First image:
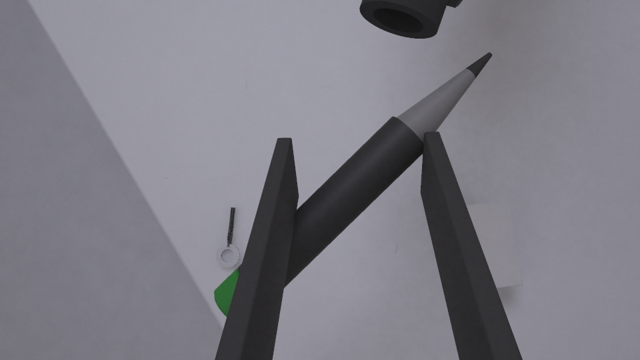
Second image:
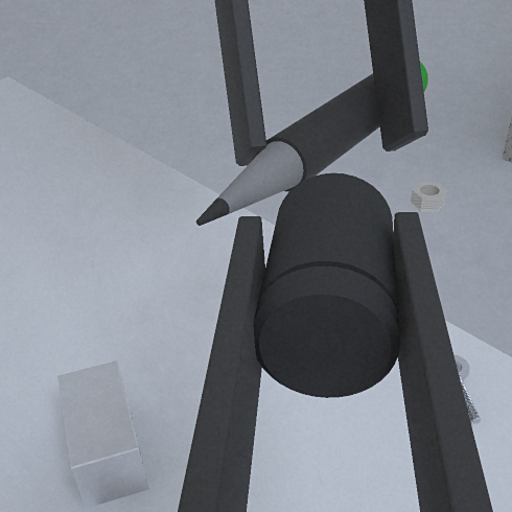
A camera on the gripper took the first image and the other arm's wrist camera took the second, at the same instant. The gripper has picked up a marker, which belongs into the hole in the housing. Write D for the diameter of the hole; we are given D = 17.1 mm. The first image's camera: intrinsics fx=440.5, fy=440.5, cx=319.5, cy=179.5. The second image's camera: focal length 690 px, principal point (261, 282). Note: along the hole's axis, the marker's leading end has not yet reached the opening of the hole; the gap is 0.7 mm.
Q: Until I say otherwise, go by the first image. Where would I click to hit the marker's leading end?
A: (490, 54)

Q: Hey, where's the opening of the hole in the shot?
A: (397, 21)

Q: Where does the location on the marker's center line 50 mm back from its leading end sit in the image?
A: (378, 162)

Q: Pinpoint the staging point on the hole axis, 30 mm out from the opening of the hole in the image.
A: (367, 109)

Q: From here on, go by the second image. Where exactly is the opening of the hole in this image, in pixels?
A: (334, 226)

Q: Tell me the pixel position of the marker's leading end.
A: (198, 222)

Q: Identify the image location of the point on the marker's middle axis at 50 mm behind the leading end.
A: (307, 147)

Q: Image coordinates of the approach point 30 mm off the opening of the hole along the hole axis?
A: (338, 170)

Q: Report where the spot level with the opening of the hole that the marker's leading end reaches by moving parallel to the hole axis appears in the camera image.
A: (198, 224)

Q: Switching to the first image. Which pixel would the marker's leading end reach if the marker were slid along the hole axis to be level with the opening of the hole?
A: (491, 52)

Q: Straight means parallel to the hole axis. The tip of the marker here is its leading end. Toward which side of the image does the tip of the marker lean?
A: Right

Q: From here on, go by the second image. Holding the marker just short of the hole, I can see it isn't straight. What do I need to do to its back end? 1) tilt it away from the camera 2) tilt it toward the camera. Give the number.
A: 1

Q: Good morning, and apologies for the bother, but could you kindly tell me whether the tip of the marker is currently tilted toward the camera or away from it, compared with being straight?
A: Away
